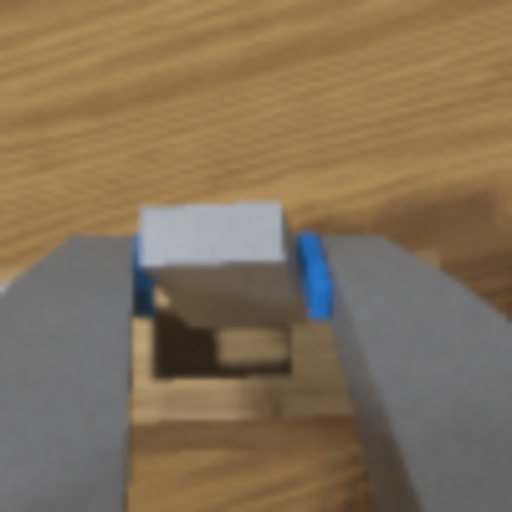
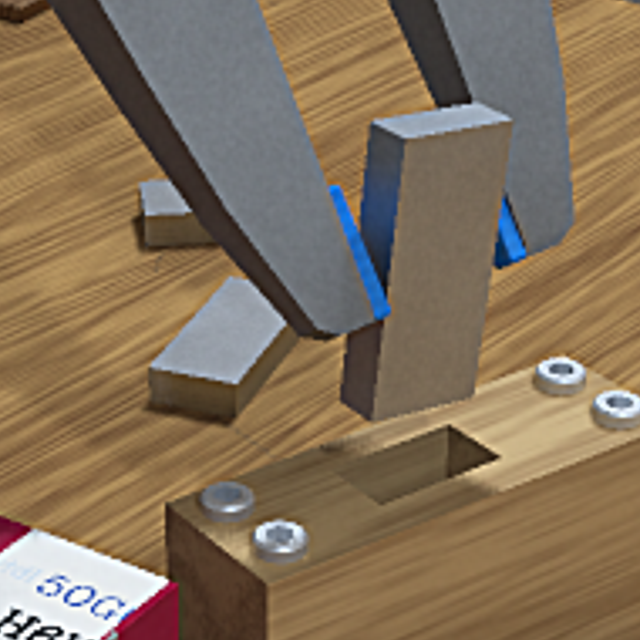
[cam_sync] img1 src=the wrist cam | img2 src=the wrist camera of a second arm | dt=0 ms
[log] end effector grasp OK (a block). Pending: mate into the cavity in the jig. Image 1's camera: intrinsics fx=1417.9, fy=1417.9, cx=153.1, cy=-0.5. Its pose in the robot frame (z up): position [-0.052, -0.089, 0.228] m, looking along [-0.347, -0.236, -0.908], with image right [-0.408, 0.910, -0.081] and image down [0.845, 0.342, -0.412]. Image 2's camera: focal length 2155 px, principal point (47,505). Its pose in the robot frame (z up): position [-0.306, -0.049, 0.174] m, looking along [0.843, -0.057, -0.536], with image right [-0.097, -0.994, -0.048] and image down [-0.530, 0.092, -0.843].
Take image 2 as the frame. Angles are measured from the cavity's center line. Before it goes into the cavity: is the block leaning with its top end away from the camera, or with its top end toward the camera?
away
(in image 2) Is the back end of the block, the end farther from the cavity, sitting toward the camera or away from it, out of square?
Away from it
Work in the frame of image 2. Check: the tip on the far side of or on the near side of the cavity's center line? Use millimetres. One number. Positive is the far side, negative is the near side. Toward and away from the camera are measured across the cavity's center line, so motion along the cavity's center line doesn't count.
-4.6
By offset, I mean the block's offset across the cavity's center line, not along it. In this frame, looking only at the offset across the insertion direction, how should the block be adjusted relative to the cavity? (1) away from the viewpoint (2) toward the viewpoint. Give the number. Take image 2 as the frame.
1
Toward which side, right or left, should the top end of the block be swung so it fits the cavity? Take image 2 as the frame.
left
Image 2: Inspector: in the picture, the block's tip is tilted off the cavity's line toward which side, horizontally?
Left
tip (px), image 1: (248,301)
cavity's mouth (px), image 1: (220,340)
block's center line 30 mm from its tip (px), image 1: (216,244)
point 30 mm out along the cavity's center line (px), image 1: (211,290)
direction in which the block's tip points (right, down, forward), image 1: [0.18, 0.40, 0.90]
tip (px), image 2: (406,399)
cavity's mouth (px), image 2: (415,463)
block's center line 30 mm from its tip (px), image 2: (437,160)
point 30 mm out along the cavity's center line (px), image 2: (427,243)
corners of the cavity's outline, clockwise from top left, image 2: (329,469), (449,424), (502,457), (380,505)
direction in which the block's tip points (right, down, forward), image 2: [-0.03, 0.87, 0.49]
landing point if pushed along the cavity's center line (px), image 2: (402,482)
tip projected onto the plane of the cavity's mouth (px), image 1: (250,320)
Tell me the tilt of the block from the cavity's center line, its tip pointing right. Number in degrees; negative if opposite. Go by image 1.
+6
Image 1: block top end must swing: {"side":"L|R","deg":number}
{"side":"R","deg":6}
